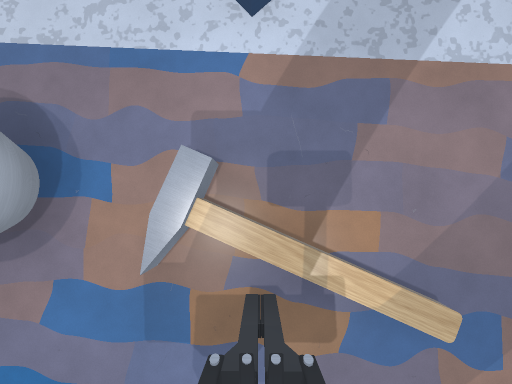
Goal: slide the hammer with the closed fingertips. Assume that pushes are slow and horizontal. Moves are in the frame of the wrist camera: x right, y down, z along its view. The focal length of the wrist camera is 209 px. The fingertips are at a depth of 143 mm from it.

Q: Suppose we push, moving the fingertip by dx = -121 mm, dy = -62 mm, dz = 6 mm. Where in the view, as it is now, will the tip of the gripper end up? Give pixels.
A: (90, 209)

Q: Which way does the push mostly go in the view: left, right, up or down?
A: left

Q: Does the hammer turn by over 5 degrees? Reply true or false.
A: true

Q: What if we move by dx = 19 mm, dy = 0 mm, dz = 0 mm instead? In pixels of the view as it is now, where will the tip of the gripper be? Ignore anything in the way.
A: (288, 300)

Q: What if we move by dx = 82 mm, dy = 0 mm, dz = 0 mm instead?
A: (380, 300)

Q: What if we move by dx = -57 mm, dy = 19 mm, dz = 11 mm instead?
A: (182, 318)

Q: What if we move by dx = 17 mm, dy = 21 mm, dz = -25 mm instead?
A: (291, 360)
